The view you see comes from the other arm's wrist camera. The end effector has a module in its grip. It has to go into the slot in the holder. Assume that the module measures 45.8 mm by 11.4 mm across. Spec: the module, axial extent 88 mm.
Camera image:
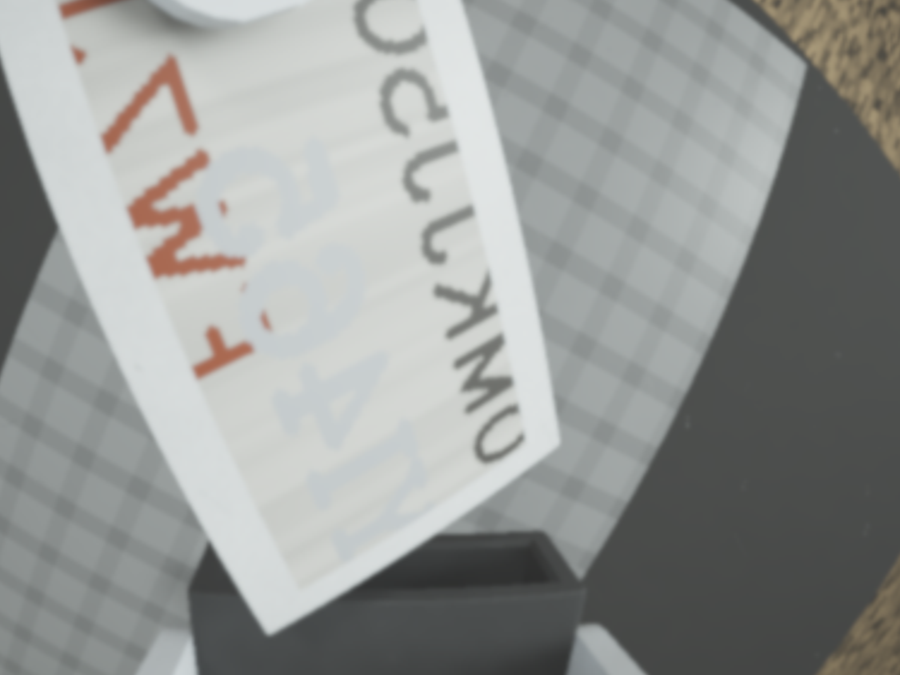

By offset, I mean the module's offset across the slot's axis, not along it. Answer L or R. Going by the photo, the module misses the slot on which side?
R

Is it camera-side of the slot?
Yes.

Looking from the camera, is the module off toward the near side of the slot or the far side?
Near side

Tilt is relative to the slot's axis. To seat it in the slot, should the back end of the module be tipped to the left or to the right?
right

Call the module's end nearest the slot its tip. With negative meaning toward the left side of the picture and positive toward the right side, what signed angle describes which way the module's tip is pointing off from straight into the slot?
+17°

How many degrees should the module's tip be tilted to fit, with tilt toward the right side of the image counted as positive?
-17°

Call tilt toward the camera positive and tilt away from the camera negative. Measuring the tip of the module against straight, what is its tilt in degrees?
-17°

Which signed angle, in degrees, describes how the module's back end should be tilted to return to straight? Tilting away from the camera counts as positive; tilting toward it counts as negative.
+17°

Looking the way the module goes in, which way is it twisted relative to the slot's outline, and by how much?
Counterclockwise, 26°
